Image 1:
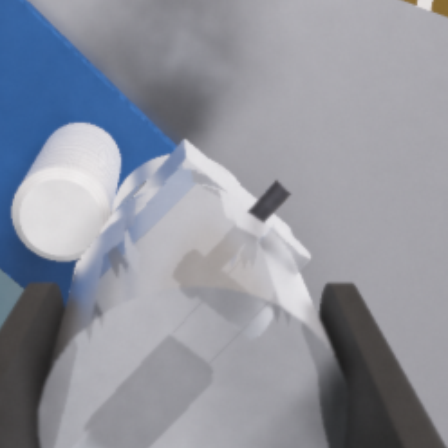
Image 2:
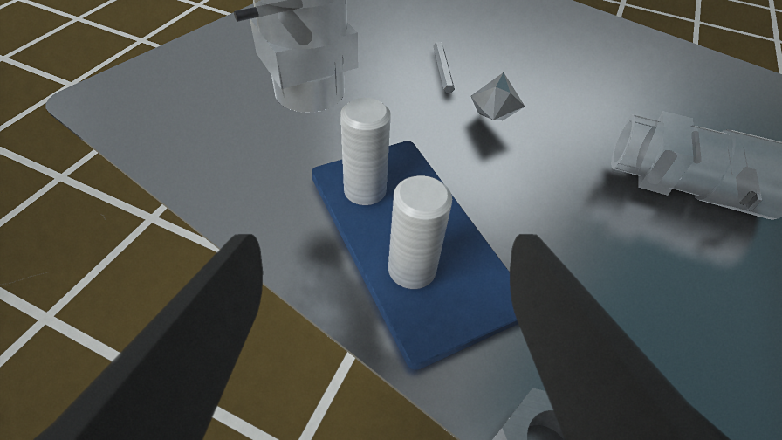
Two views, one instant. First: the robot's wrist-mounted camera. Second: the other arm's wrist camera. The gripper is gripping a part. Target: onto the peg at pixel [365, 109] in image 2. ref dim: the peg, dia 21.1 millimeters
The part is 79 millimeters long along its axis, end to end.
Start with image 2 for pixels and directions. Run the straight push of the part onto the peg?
Not yet. Shift the part 22.9 mm to the right and 11.1 mm toward the viewer. Then slide it straight on.
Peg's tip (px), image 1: (60, 218)
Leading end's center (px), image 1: (180, 221)
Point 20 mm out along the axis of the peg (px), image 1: (47, 251)
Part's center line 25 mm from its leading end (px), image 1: (184, 264)
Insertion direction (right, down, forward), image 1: [-0.05, -0.36, 0.93]
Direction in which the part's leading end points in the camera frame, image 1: [-0.05, -0.36, 0.93]
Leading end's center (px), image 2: (309, 91)
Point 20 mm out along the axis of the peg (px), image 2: (366, 67)
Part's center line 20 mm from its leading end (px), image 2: (305, 47)
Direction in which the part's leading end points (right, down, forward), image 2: [-0.05, 0.63, 0.77]
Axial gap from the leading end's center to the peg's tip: 1.9 mm
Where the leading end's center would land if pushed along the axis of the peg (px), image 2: (310, 95)
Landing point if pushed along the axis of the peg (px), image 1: (180, 218)
